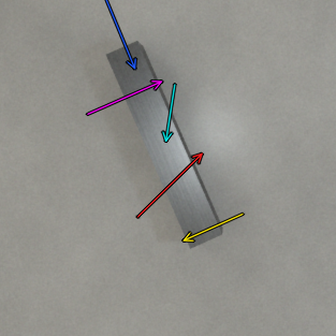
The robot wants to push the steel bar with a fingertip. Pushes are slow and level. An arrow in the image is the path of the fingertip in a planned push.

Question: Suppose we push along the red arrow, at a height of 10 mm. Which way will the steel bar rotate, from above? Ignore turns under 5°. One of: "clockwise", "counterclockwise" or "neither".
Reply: counterclockwise
